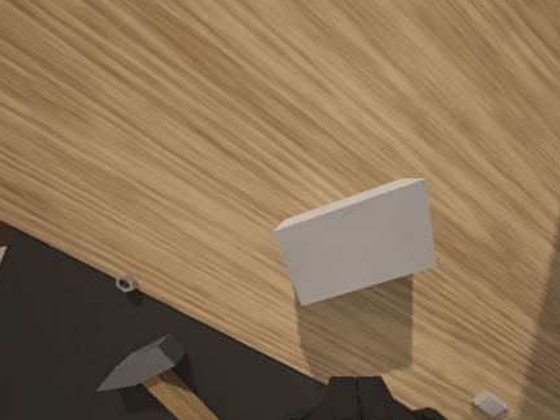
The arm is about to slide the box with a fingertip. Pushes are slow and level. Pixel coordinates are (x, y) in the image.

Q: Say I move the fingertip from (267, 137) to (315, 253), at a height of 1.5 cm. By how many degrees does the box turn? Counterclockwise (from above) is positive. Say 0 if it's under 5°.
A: 26

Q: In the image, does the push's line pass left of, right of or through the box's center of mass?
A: Left of it

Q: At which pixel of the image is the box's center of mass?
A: (353, 240)

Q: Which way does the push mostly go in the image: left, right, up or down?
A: down
